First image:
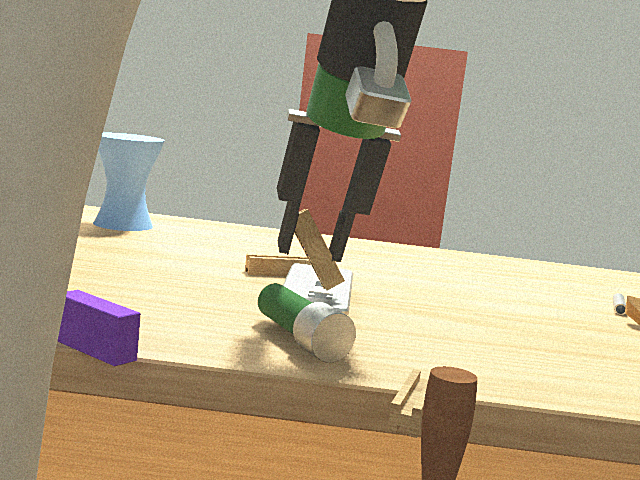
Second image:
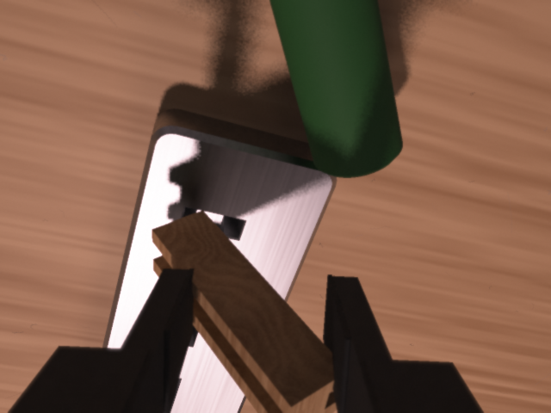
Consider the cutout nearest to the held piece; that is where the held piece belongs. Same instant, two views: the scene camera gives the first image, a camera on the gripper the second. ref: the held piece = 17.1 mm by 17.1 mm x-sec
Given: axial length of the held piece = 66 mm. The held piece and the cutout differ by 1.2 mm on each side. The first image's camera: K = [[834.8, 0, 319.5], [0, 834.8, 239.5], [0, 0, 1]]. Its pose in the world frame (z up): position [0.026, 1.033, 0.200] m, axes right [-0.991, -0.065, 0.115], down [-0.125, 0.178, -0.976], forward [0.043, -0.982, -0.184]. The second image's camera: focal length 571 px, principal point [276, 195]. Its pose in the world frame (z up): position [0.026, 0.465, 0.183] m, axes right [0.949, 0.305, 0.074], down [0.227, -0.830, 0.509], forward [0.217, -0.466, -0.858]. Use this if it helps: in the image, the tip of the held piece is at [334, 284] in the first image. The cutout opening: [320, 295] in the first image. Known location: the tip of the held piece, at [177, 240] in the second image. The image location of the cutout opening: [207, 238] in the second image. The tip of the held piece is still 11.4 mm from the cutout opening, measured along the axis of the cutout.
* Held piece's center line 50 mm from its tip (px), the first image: [306, 231]
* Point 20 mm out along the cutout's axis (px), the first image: [323, 271]
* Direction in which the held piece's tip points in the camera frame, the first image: [0.46, 0.88, 0.12]
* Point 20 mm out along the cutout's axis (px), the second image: [206, 277]
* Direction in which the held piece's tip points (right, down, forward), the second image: [-0.59, -0.55, 0.59]
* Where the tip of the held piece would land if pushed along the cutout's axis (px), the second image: [180, 219]
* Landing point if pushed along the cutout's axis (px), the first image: [332, 298]
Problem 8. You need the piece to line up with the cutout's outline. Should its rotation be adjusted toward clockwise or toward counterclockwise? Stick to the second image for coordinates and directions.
It should be adjusted toward clockwise.
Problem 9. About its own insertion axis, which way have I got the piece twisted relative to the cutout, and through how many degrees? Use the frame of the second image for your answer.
Counterclockwise, through 15 degrees.
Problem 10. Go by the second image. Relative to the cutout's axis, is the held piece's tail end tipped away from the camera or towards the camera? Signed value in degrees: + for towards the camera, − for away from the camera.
-7
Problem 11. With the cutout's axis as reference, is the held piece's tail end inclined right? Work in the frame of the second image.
Yes
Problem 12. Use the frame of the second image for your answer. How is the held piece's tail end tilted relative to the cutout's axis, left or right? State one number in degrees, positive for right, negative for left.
33
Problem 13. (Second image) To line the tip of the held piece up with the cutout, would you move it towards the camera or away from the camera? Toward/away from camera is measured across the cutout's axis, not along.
Away
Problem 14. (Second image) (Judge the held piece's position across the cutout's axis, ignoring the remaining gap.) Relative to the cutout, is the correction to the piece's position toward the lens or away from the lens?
Away from the lens
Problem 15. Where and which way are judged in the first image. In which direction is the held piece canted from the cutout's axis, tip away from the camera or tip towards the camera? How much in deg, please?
Towards, 1°
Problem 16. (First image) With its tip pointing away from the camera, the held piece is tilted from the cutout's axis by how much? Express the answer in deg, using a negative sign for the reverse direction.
-1
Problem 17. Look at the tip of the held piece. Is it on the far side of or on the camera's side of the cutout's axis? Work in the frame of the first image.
Camera's side
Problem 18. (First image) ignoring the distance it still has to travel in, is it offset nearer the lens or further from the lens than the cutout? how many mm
nearer the lens, 5.2 mm
